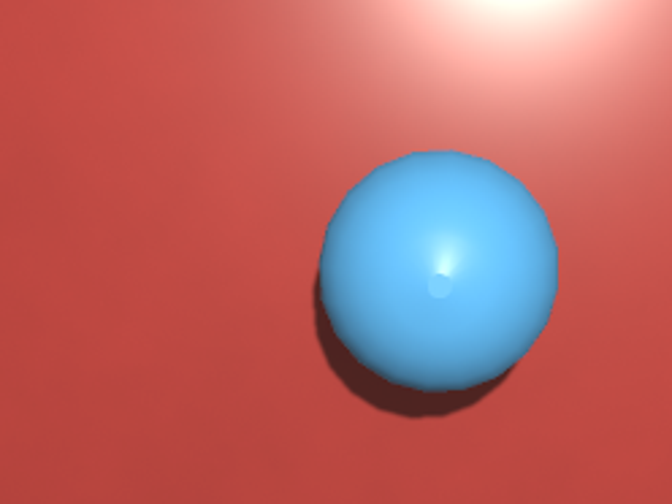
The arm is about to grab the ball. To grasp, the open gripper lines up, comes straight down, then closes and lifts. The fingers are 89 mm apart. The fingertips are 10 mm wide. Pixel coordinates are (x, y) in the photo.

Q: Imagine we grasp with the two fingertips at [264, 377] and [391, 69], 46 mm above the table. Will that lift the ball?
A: No
